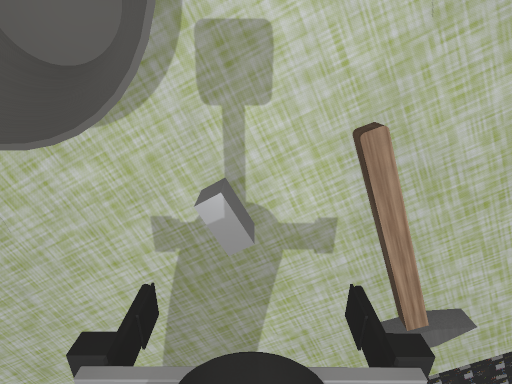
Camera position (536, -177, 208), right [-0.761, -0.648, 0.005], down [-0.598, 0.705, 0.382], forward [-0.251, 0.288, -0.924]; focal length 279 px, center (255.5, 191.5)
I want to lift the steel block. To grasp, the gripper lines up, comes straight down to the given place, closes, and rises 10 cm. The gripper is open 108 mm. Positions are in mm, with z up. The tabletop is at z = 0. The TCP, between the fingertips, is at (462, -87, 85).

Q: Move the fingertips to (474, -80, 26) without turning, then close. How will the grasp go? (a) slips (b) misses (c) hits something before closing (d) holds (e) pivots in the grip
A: d
